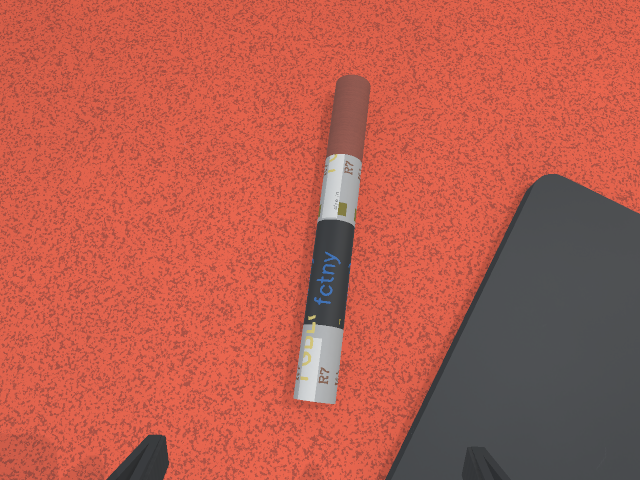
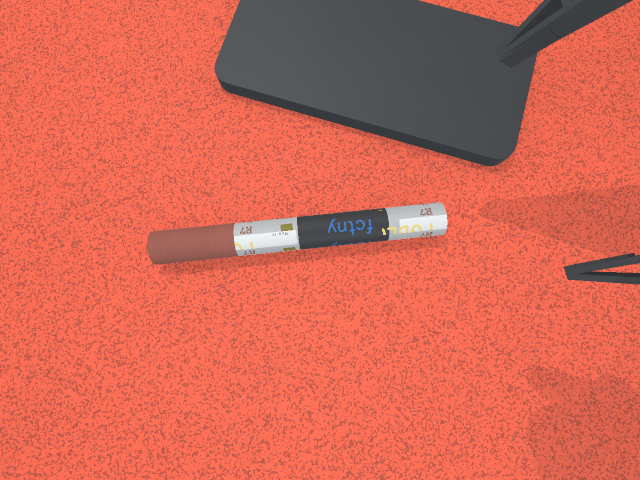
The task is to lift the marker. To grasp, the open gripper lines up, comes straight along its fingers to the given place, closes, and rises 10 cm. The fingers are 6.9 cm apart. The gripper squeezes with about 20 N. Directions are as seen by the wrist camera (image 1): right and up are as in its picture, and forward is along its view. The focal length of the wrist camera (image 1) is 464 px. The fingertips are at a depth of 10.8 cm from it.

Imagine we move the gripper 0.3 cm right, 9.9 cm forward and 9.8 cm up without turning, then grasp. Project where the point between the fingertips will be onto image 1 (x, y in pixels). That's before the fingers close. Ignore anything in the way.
(323, 132)

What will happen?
It's held firmly, and lifts cleanly.
